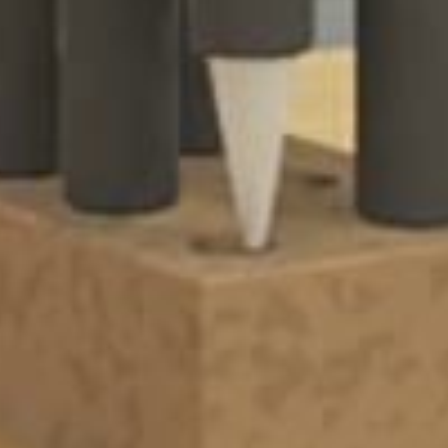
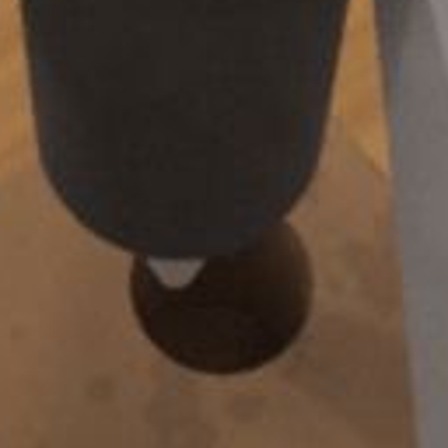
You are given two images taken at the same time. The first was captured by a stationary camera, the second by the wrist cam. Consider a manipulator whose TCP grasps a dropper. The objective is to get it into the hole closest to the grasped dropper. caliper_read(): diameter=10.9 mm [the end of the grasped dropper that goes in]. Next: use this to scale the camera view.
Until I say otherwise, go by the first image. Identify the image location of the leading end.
(254,245)
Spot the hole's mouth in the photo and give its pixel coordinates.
(231,245)
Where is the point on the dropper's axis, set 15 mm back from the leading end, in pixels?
(253,123)
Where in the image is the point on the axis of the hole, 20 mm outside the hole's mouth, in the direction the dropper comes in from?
(230,82)
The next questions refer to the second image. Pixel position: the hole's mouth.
(221,282)
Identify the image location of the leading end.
(175,270)
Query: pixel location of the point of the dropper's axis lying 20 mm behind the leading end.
(179,152)
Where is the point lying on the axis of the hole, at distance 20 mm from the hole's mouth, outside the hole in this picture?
(232,166)
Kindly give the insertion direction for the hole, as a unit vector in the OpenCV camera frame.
[-0.02, 0.54, 0.84]
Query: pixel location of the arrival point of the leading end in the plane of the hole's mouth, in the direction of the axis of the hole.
(175,270)
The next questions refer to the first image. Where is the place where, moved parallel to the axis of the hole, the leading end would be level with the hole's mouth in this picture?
(254,247)
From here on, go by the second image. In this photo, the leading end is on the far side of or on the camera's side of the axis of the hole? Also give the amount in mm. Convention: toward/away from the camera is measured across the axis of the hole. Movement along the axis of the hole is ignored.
1 mm to the far side
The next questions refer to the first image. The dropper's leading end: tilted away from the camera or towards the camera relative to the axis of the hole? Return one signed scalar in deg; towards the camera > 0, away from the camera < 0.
0.0
